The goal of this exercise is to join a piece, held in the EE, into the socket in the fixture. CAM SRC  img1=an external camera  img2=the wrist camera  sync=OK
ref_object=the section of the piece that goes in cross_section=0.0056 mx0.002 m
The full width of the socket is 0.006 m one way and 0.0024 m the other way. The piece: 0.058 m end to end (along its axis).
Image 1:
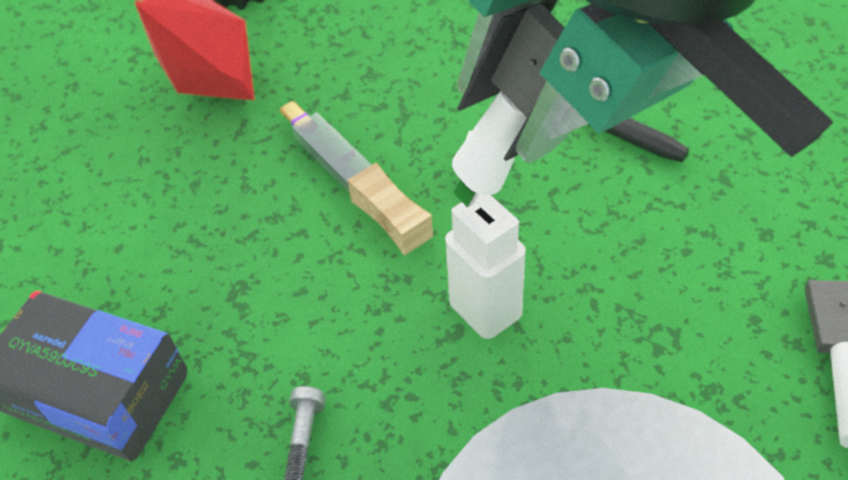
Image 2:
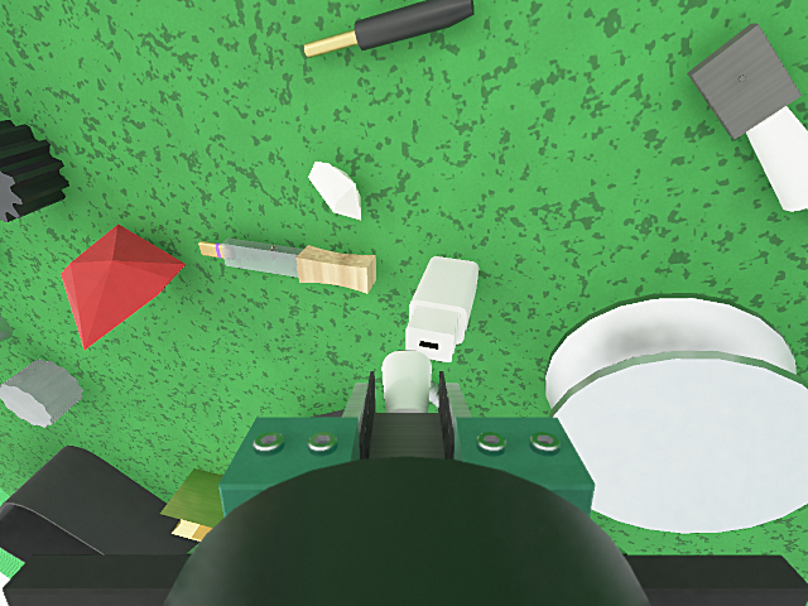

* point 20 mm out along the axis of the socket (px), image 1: [484, 162]
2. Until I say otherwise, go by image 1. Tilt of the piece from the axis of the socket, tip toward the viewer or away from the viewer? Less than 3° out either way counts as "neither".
neither
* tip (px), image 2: [406, 352]
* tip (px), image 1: [462, 199]
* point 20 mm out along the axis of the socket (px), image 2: [413, 391]
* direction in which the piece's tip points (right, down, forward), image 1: [-0.31, 0.56, 0.77]
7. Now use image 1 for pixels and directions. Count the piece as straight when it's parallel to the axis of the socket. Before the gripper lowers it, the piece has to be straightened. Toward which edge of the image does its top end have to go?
Left
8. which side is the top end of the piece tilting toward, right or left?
right
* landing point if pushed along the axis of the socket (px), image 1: [463, 205]
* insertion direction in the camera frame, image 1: [0.06, 0.61, 0.79]
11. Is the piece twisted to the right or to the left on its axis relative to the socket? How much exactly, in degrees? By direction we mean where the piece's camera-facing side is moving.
right, 3°
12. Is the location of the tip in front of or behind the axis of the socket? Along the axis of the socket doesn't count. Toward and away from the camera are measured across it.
behind
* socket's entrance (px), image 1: [484, 215]
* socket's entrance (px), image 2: [429, 345]
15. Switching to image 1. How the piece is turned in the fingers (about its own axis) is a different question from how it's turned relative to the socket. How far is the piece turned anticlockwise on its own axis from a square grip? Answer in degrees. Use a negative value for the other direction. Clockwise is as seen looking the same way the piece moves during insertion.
0
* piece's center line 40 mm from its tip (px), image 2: [406, 428]
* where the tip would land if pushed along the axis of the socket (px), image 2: [409, 346]
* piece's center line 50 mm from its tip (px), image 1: [542, 58]
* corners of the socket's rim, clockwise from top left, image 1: [473, 211], [480, 206], [496, 220], [488, 225]
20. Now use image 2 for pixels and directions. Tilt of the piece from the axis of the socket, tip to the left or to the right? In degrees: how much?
left, 10°
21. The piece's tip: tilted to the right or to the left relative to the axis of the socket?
left
